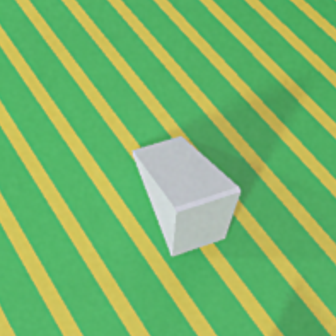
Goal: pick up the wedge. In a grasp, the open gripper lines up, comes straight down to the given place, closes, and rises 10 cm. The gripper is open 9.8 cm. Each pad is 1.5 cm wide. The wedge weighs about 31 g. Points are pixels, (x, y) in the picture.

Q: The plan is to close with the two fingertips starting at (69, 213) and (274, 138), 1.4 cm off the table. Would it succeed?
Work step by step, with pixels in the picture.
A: Way in: clear.
The fingers overlap it by 1.6 cm from their tips.
Width at the pads: 2.4 cm
Once gripped, the pads press on it head-on.
Weight: about 31 g
Center of mass: (184, 193), 1.0 cm horizontally from the middle of where it's gripped
The pads can hold that.
Answer: Yes
